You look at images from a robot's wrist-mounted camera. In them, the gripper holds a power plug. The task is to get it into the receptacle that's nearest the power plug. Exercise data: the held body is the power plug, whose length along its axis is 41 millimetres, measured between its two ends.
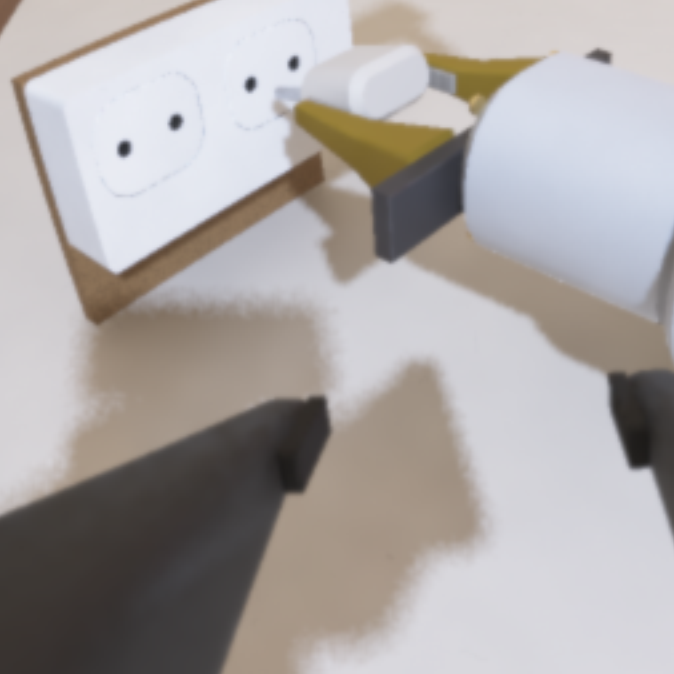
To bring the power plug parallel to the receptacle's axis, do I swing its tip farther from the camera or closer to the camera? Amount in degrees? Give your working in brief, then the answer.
Tip at (300, 81)
30 mm back along its center line: (368, 84)
If it were straight, that would be at (370, 102)
The difference has a component of 6.0 px closer to the camera
At about 2.21 px/mm, that's 6.0 / 2.21 = 2.7 mm
Its tail end leans asin(2.7 / 30) = 5° that way, so its tip points farther from the camera
=> closer, 5°
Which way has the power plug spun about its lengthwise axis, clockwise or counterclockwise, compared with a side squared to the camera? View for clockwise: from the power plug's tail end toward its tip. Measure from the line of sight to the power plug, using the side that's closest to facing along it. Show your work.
Across its tip, its midline runs from (298, 75) to (301, 88)
Square to the camera, that would run from (300, 75) to (300, 88)
So it's rolled about 22° counterclockwise
=> counterclockwise
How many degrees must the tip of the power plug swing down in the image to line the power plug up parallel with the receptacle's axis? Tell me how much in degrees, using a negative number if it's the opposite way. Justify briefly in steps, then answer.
Tip at (300, 81)
30 mm back along its center line: (368, 84)
If it were straight, that would be at (370, 102)
The difference has a component of 17.1 px up in the image
At about 3.45 px/mm, that's 17.1 / 3.45 = 5.0 mm
Its tail end leans asin(5.0 / 30) = 10° that way, so its tip points down in the image
=> -10
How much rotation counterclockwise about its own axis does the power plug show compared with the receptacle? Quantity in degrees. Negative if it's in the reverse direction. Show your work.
Across its tip, its midline runs from (298, 75) to (301, 88)
Matched to the receptacle, that would run from (298, 75) to (302, 88)
So it's rolled about 1° clockwise
=> -1
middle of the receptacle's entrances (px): (272, 73)
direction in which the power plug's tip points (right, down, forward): [-0.81, -0.10, 0.58]
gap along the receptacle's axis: 13.0 mm
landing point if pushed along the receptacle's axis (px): (273, 73)
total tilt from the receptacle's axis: 11°
